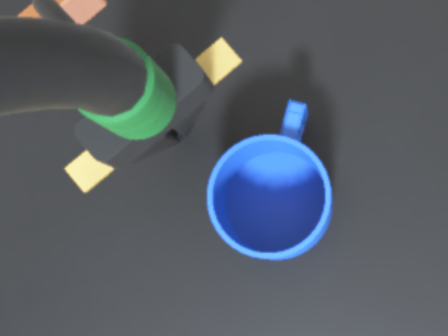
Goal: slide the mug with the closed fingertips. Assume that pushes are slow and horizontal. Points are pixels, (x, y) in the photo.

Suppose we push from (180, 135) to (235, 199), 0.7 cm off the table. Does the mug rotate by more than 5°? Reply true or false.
true
